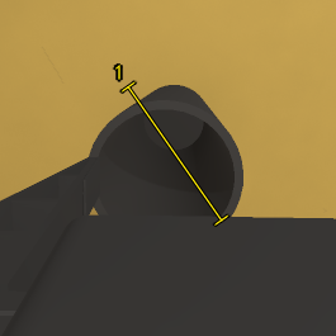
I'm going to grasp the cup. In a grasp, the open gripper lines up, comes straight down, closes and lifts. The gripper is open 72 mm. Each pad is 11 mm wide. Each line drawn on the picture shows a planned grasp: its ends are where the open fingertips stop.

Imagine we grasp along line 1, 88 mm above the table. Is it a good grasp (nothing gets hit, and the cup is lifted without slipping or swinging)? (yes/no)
yes
